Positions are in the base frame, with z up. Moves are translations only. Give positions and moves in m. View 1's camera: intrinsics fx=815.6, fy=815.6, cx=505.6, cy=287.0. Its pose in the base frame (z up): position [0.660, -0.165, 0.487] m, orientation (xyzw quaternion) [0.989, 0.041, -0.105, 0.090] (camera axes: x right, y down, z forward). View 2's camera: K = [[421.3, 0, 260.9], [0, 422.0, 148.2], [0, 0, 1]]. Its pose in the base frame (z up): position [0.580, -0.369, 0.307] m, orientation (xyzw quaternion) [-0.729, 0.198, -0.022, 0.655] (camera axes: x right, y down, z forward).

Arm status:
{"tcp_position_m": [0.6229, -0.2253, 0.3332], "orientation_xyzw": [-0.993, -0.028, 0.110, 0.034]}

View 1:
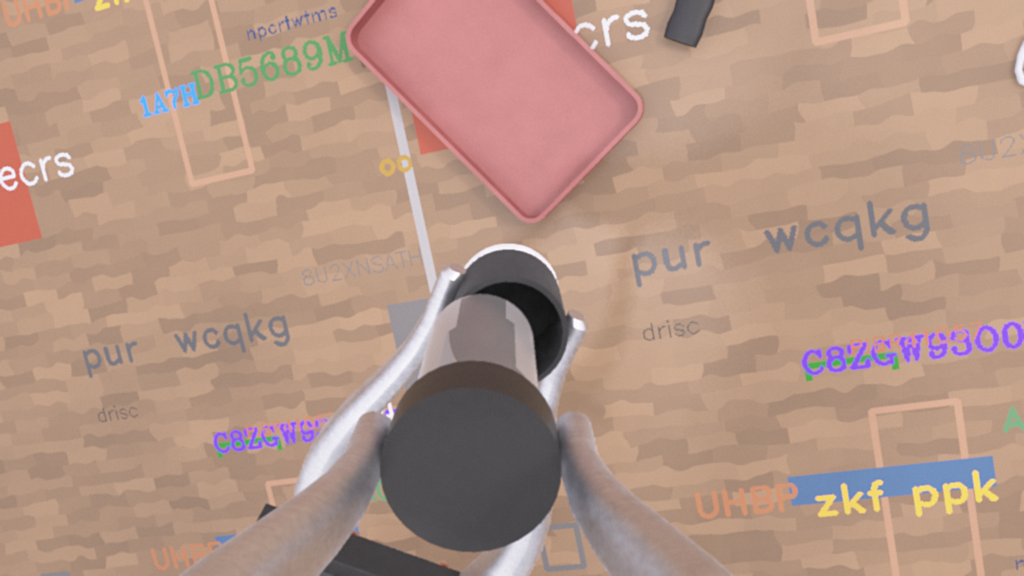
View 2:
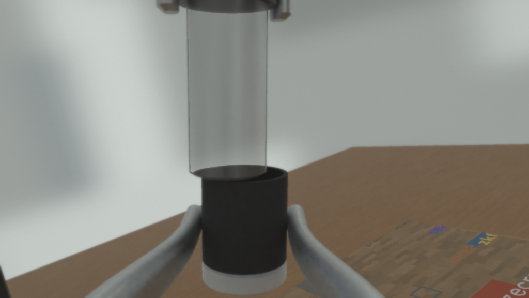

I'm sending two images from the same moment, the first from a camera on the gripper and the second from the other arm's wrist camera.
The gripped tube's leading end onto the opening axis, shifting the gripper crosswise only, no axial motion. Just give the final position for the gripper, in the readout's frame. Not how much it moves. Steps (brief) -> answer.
Now at [0.6229, -0.2253, 0.3332]
Move by [0.0070, 0.0027, -0.0014]
x: 0.6229 + 0.0070 = 0.6299
y: -0.2253 + 0.0027 = -0.2226
z: 0.3332 - 0.0014 = 0.3318
Answer: [0.6299, -0.2226, 0.3318]
